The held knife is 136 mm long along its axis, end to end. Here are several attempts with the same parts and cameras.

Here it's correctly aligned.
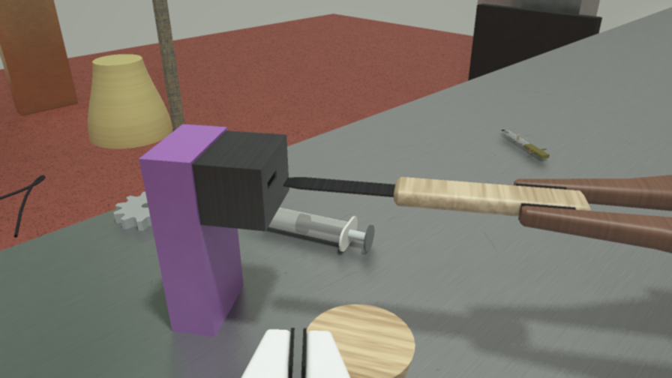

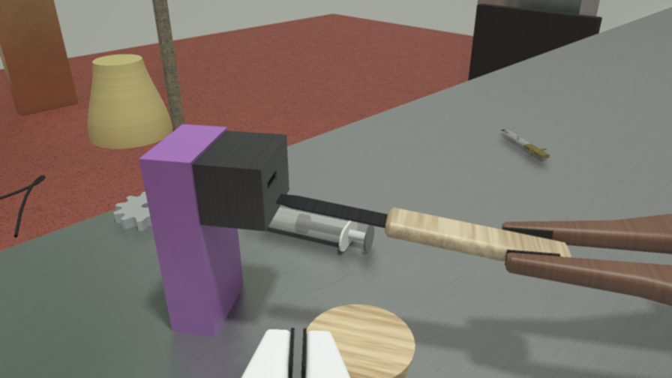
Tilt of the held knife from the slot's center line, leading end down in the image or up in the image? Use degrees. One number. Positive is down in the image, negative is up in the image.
-7
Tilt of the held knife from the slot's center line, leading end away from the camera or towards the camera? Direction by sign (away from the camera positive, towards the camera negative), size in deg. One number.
-3
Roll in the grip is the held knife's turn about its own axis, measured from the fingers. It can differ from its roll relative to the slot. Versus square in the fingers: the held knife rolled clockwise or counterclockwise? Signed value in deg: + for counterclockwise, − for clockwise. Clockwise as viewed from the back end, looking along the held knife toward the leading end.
0
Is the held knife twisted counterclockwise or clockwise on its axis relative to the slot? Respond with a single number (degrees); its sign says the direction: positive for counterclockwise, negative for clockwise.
0
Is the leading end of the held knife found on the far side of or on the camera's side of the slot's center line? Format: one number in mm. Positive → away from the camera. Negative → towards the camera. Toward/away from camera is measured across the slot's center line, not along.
-1.6
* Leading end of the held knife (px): [278, 198]

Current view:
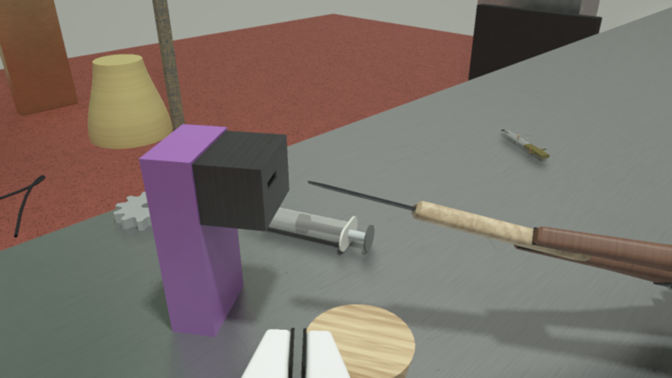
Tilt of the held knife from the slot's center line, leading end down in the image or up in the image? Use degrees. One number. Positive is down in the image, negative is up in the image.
-10
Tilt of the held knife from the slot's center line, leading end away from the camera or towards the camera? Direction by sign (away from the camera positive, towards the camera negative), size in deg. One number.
-8
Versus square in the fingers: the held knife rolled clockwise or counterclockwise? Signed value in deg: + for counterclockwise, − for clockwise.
6
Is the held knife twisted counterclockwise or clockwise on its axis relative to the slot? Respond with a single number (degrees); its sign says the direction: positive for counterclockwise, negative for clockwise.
-34
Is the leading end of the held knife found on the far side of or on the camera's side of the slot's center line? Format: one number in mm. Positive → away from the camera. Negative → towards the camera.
3.0
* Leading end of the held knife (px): [308, 182]

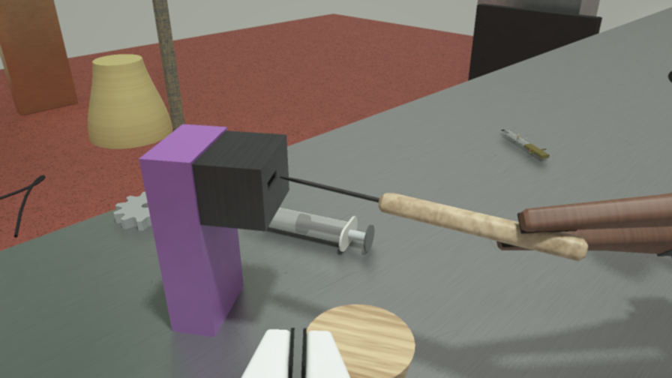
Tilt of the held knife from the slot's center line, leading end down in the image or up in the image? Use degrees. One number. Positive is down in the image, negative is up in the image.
-8
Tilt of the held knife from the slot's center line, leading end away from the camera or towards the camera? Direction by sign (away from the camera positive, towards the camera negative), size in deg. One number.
15
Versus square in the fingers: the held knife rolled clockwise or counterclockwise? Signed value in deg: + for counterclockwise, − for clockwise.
28
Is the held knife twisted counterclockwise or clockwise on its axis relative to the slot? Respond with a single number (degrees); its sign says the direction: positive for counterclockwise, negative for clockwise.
-25
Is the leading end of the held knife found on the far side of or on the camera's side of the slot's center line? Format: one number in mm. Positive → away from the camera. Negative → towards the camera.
3.9
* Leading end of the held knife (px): [284, 177]

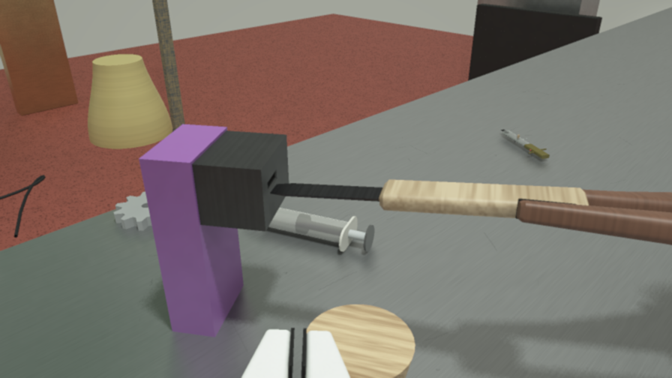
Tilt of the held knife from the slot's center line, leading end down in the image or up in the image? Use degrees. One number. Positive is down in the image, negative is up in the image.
2
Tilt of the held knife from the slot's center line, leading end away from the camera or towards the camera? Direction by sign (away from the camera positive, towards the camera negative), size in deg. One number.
7
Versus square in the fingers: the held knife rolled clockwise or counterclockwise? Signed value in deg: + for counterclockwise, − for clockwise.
17
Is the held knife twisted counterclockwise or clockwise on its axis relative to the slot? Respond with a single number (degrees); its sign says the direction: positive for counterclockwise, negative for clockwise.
2
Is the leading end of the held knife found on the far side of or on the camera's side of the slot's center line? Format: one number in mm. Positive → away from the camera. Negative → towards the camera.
-3.5
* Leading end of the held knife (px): [273, 188]

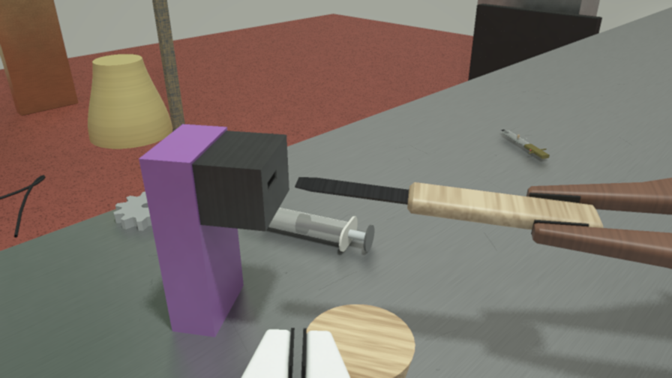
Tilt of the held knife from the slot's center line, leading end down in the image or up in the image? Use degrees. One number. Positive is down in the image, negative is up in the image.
-3
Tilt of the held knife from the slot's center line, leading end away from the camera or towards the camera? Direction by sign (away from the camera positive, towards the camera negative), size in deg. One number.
-3
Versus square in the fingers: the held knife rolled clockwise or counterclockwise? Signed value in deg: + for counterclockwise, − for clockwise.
-5
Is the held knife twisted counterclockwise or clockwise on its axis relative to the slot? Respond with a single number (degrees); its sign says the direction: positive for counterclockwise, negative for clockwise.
5
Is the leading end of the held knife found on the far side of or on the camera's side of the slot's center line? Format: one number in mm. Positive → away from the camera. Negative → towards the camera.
-3.9
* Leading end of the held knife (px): [296, 182]

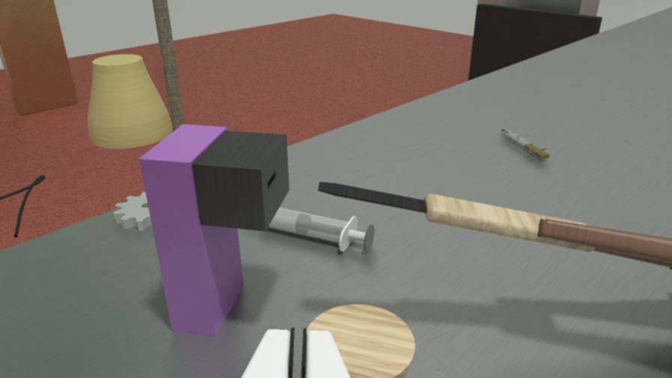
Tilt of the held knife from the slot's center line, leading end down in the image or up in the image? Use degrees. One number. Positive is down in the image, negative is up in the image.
-6
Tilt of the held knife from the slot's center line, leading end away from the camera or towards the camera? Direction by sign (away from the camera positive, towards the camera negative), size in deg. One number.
-12
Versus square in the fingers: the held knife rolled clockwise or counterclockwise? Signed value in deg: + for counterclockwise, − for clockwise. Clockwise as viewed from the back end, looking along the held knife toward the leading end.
31
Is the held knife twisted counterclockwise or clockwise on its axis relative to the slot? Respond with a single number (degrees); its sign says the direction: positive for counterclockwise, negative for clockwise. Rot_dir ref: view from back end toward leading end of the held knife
-1
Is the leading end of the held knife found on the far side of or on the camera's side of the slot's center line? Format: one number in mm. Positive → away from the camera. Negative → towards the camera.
1.9
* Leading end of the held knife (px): [318, 186]

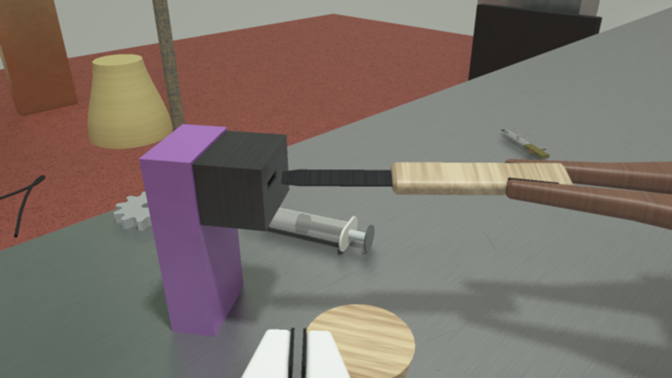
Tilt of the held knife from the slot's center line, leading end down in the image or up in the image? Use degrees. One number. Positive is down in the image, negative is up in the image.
4
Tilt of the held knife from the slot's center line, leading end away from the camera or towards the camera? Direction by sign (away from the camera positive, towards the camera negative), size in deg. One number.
-9
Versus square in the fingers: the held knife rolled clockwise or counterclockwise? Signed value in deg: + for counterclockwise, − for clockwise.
20
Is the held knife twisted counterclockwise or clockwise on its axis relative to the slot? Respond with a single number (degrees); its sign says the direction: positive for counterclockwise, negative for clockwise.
15
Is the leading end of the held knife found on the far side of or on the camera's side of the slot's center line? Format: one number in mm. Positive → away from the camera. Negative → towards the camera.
-1.0
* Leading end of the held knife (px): [281, 177]
